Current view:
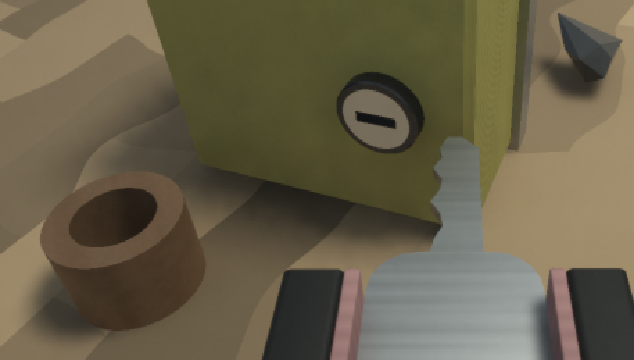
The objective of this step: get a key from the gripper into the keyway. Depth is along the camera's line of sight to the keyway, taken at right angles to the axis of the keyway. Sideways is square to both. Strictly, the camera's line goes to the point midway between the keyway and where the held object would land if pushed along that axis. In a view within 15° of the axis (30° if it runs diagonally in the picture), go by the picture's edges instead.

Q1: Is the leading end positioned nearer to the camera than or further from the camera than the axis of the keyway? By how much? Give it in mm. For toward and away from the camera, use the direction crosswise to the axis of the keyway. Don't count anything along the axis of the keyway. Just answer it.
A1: nearer, 12.5 mm

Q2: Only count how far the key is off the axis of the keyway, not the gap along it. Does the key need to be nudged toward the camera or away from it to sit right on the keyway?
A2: Away from it

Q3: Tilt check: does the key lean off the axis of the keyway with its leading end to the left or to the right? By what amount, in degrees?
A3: left, 16.7 deg

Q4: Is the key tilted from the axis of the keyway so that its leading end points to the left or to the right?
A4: left

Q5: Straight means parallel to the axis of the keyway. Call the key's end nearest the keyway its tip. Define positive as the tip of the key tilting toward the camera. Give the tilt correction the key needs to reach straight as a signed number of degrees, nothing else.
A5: 8.6

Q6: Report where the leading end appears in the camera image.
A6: (454, 141)

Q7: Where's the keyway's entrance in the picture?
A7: (375, 119)

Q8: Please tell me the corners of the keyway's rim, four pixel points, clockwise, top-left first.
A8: (355, 110), (395, 119), (396, 129), (356, 120)

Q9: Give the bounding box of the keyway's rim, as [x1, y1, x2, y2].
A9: [355, 110, 396, 129]

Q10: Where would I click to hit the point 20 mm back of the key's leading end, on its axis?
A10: (454, 223)

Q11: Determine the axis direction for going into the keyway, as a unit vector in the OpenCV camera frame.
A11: [0.32, -0.59, 0.74]

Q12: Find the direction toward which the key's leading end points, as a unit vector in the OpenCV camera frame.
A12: [0.00, -0.62, 0.78]

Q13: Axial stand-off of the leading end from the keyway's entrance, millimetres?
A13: 6.6 mm

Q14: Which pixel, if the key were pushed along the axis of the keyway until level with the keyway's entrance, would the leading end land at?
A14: (465, 120)

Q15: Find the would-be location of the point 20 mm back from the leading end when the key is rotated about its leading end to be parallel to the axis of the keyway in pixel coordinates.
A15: (413, 218)
